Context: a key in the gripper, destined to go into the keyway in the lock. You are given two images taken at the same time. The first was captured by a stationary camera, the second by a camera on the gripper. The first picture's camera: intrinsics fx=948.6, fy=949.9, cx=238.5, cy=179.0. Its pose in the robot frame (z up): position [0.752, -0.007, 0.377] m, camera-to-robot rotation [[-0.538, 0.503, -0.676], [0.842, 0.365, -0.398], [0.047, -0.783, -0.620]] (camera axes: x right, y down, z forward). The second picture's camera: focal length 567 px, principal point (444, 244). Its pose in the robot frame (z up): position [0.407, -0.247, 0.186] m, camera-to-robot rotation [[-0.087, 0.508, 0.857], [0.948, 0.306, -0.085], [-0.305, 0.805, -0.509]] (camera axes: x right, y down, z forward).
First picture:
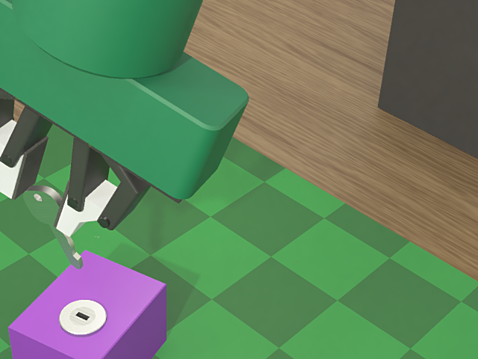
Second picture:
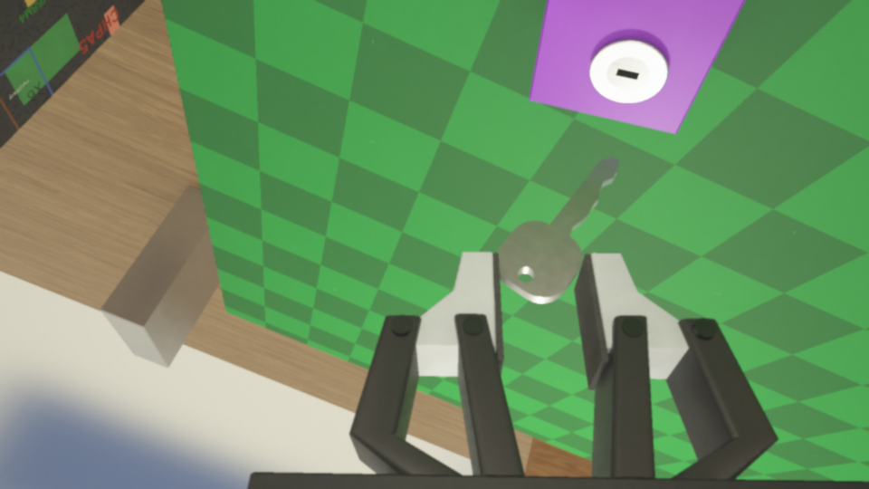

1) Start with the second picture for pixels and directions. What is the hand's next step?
Swing the key's tail end 21 deg right and 4 deg closer to the camera, pivoting on its tip. Move the key 1.6 mm left and 1.3 mm closer to the camera. Then push it straight in.

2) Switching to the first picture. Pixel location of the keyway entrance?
(82, 316)

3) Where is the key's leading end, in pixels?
(80, 267)

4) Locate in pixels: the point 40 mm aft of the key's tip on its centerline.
(42, 198)

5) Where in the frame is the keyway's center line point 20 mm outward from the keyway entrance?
(80, 286)

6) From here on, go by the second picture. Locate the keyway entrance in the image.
(627, 74)

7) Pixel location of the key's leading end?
(615, 161)

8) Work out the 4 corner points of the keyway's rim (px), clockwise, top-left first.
(617, 67), (640, 72), (637, 80), (615, 75)

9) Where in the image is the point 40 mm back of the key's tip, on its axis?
(530, 271)

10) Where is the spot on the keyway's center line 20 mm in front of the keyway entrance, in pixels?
(617, 121)

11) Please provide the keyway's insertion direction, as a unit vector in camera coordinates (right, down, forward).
[0.31, -0.81, 0.51]

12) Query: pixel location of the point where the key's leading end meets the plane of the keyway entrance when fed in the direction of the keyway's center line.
(632, 78)

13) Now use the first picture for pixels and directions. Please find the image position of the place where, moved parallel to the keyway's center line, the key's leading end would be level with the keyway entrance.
(84, 319)

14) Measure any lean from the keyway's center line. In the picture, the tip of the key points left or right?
right

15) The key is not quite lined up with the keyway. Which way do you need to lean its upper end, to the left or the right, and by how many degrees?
To the right, 20°
